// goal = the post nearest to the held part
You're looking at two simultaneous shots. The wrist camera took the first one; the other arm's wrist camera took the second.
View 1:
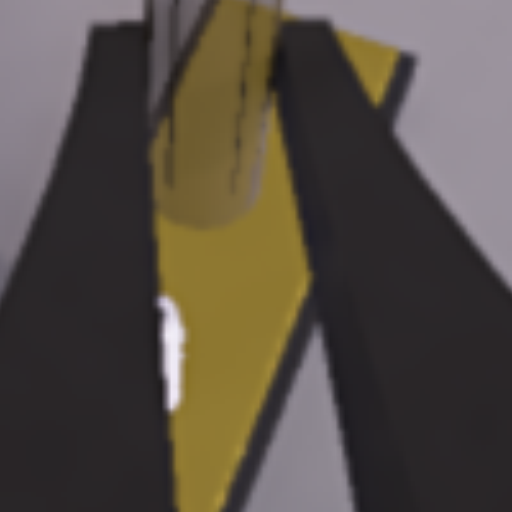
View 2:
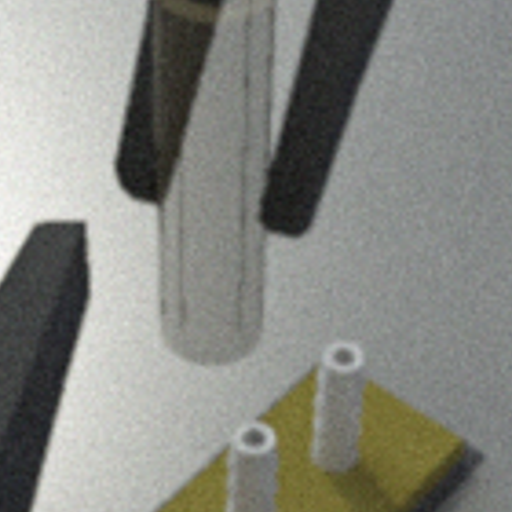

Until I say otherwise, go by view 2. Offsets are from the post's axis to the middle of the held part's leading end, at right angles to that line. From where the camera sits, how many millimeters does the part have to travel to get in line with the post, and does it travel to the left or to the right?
5.8 mm, to the right
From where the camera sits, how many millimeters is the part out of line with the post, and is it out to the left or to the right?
5.8 mm, to the left
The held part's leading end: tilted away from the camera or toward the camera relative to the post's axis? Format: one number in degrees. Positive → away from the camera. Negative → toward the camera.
0
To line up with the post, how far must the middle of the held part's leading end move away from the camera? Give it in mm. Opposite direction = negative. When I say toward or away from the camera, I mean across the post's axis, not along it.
2.4
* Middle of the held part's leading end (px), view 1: (201, 178)
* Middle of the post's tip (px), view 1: (152, 315)
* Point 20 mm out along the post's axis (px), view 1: (155, 230)
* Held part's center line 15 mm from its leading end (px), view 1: (206, 100)
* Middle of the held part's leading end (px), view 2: (211, 328)
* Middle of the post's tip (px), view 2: (254, 438)
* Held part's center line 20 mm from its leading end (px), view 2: (212, 209)
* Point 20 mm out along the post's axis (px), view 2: (258, 337)
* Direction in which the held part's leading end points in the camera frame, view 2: [-0.05, 0.69, 0.72]
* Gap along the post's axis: 24.0 mm
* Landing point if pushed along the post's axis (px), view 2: (210, 451)
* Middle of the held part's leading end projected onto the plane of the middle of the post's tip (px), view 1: (194, 283)
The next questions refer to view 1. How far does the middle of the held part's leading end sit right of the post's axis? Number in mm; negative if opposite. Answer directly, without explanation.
4.5
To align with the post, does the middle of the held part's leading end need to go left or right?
Left
